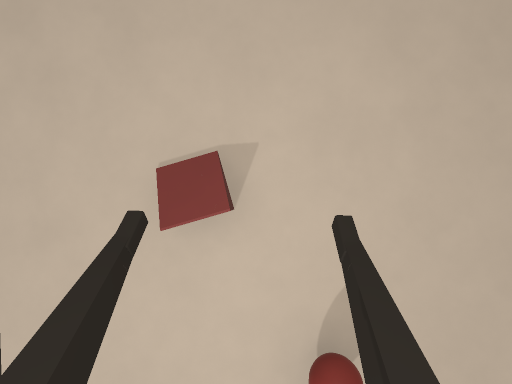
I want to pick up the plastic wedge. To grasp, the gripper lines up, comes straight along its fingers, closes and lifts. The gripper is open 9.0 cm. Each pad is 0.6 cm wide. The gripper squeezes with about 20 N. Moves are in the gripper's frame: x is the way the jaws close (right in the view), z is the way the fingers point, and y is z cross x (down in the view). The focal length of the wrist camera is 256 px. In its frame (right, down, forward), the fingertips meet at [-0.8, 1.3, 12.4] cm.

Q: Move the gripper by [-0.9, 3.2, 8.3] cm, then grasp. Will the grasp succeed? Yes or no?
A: No

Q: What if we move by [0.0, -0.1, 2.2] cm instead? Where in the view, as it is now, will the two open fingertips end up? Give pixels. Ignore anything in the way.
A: [159, 185] and [325, 189]

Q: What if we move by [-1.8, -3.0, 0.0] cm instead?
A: [81, 166] and [303, 171]

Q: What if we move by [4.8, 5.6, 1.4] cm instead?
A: [248, 257] and [383, 260]

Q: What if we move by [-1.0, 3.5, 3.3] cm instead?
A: [164, 214] and [298, 217]
